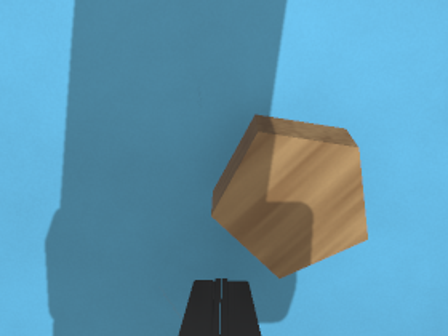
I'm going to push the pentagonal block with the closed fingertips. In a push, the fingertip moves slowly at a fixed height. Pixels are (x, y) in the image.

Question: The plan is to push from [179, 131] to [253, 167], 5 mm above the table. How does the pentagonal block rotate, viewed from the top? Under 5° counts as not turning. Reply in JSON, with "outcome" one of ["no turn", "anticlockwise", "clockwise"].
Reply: {"outcome": "no turn"}
